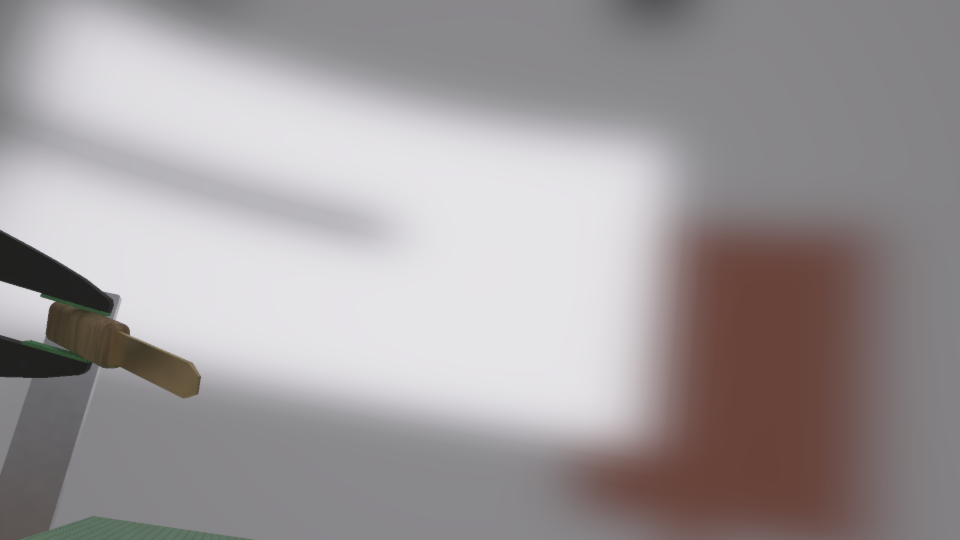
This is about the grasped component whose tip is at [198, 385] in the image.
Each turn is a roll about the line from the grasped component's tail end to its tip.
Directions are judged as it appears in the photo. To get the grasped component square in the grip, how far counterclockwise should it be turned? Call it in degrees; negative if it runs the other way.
-13

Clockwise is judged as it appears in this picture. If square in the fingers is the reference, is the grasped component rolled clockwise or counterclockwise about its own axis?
counterclockwise

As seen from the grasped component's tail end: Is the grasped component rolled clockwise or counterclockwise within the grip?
clockwise

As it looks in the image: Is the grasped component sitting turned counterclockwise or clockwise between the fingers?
counterclockwise
